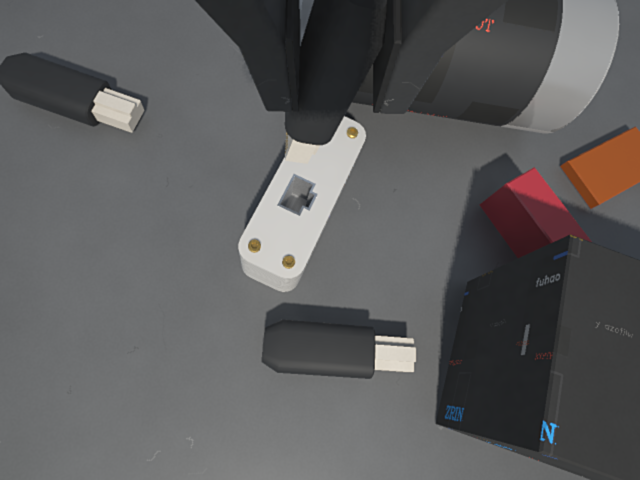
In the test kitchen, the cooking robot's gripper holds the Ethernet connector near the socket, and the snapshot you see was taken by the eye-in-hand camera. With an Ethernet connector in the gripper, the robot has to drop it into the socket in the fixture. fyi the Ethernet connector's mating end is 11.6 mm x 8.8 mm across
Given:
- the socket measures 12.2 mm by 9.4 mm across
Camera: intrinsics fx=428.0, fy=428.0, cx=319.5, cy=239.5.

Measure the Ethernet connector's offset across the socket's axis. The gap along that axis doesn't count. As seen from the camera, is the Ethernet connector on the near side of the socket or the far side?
far
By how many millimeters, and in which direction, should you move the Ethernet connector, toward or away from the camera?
2 mm toward the camera
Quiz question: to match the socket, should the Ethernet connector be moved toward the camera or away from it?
Toward it
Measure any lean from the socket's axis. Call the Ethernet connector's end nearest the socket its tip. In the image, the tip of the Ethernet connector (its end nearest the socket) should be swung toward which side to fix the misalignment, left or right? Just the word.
right
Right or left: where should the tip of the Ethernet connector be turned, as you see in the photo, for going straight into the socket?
right
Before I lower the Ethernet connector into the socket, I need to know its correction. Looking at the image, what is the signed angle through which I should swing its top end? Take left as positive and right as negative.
8°
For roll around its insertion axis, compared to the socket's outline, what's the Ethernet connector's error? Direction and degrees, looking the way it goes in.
Counterclockwise 23°
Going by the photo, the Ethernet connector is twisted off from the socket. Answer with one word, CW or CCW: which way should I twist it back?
CW
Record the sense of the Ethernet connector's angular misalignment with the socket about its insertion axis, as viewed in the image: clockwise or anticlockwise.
anticlockwise
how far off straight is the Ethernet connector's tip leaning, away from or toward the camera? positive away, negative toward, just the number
-3°
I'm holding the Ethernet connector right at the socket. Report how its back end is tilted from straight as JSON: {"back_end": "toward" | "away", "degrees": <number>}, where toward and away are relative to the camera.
{"back_end": "away", "degrees": 3}
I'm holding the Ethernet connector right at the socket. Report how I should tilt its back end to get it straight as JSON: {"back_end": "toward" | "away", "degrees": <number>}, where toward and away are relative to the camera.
{"back_end": "toward", "degrees": 3}
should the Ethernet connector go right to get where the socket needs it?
yes
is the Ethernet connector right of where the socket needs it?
no
